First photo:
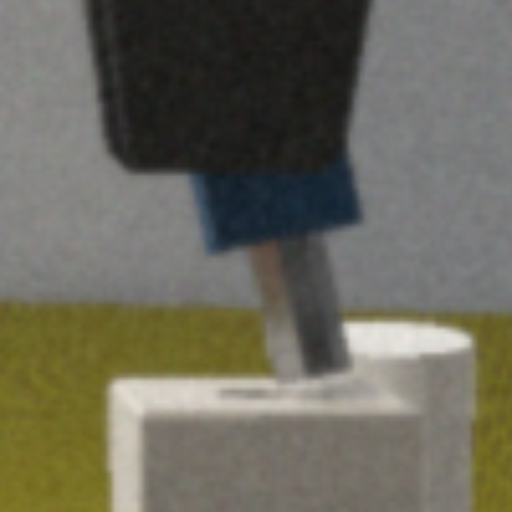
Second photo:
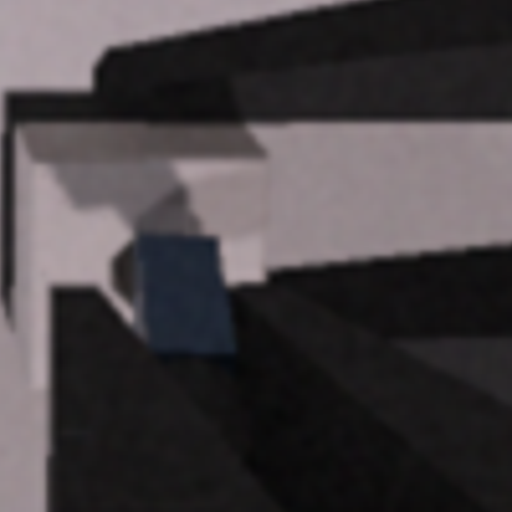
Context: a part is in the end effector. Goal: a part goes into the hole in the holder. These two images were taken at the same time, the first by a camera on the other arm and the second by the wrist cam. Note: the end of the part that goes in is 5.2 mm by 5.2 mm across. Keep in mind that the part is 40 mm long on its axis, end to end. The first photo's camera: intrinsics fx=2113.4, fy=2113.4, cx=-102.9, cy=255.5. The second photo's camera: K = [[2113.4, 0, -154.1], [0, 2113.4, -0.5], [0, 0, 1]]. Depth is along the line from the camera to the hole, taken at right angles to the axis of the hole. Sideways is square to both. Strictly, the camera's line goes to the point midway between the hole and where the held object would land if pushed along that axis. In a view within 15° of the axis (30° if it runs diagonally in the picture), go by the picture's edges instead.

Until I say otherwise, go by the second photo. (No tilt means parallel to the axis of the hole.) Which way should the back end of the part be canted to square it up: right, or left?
It should be canted right.
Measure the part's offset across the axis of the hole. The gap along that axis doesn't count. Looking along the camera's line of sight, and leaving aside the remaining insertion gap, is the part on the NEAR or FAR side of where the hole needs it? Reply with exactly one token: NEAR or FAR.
NEAR
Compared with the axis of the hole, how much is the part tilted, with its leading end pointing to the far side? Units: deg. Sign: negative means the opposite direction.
-7
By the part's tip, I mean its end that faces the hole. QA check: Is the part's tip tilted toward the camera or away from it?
The tip is tilted 7° toward the camera.
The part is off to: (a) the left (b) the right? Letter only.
b
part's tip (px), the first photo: [314, 378]
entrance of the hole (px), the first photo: [257, 393]
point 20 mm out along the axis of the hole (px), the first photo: [257, 112]
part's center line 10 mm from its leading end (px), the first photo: [284, 240]
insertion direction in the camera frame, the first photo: [0.01, 1.00, 0.05]
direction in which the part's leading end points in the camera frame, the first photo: [0.20, 0.98, -0.06]
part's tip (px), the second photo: [167, 231]
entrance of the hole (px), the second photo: [148, 273]
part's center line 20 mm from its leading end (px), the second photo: [182, 368]
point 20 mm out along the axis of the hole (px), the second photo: [195, 363]
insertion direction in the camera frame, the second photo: [-0.02, -0.19, 0.98]
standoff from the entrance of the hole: 1.2 mm
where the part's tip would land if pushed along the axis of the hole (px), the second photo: [164, 226]
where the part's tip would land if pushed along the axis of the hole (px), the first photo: [314, 394]
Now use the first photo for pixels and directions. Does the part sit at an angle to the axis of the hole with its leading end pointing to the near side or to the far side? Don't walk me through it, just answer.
near side
